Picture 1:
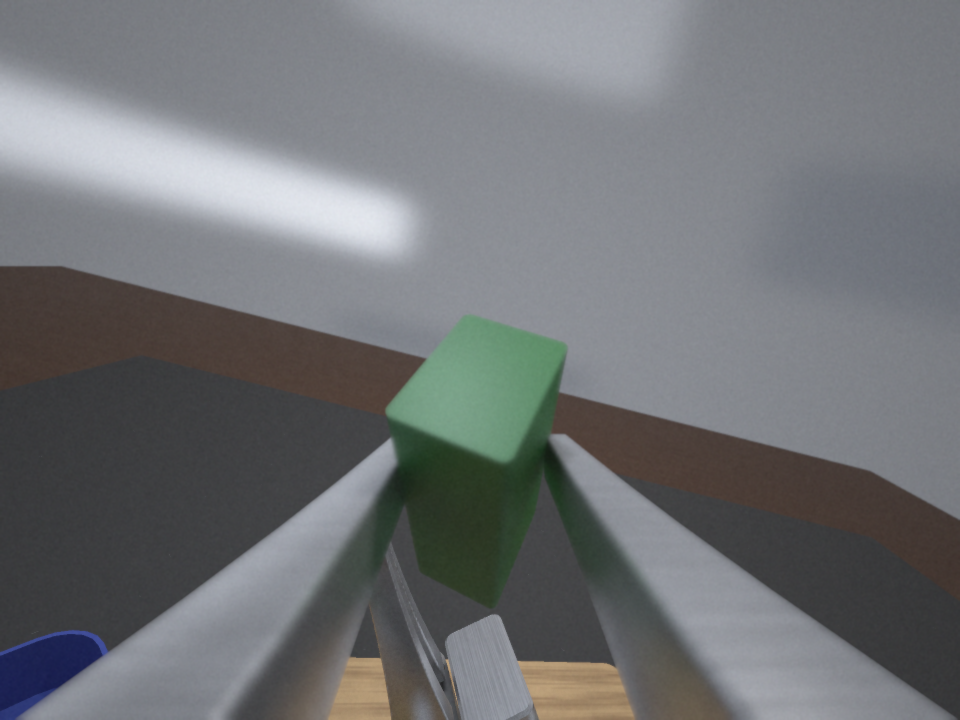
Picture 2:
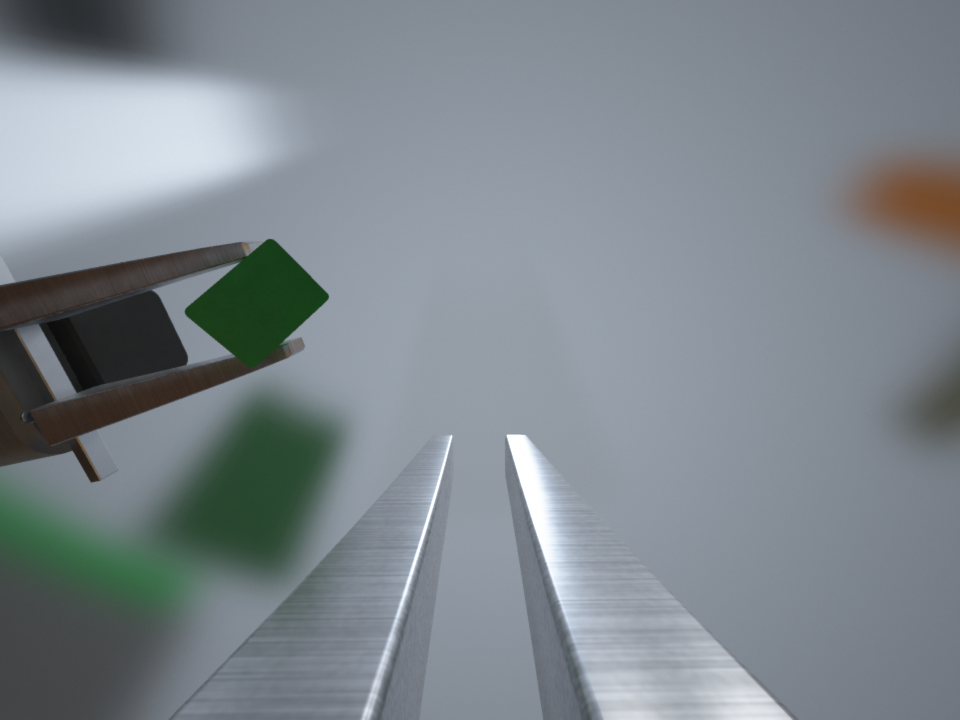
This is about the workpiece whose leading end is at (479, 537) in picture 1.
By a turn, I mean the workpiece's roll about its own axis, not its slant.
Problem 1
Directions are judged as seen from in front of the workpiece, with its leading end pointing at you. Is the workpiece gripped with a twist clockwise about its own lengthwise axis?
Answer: no
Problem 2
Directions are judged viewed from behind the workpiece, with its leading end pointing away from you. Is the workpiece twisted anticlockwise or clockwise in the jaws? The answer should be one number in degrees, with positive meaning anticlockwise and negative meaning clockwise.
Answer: -26
